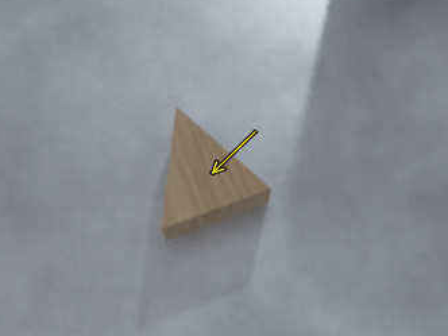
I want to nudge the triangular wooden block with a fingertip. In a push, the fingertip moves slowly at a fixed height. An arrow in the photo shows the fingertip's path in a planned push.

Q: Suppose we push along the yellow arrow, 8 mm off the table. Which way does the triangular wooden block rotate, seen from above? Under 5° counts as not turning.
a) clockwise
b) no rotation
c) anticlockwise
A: b
